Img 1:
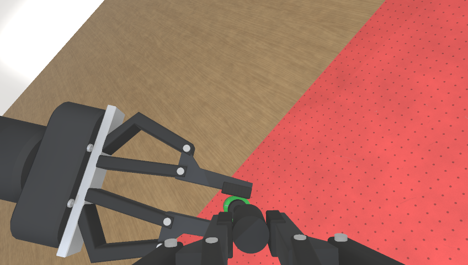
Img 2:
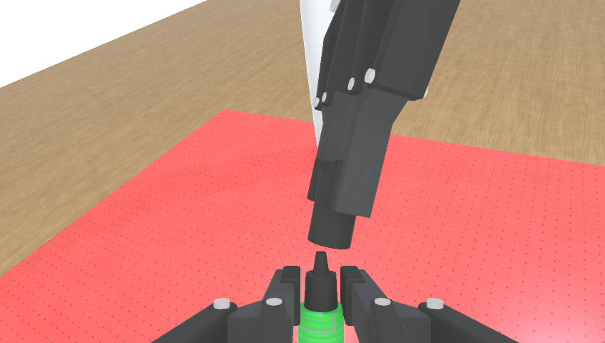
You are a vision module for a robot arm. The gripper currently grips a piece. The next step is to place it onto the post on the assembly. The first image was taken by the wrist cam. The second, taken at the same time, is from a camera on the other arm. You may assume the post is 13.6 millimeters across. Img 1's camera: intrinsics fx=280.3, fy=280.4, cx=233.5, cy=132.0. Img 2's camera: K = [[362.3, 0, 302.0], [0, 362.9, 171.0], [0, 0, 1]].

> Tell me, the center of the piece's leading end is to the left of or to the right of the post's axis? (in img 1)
Right
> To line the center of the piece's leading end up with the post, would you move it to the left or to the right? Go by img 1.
Left
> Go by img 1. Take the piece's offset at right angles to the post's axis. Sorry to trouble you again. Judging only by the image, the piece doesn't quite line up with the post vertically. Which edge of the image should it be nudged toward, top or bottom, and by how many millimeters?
Top, 4.6 mm
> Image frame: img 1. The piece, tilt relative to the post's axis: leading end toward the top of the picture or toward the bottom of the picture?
Up
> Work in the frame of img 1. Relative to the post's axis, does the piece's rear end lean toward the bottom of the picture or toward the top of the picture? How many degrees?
Down, 10°
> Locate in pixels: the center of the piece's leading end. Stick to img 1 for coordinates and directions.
[248, 219]
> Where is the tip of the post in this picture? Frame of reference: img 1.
[239, 211]
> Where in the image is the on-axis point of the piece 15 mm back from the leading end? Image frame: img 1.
[249, 226]
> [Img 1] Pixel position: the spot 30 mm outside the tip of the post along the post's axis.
[243, 213]
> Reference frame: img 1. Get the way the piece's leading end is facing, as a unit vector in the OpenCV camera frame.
[0.00, 0.05, 1.00]
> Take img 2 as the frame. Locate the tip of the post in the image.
[321, 252]
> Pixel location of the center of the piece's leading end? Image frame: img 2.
[328, 243]
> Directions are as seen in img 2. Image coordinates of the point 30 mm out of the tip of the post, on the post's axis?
[321, 176]
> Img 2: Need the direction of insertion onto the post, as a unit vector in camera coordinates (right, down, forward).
[0.00, 1.00, 0.00]
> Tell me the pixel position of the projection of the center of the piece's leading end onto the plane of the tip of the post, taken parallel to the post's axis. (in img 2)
[328, 249]
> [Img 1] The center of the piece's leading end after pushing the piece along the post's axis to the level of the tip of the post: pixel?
[247, 219]
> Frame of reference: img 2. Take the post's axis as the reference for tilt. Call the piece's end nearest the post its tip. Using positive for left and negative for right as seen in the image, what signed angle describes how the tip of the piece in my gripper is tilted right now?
11°
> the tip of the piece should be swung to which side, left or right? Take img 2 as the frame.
right
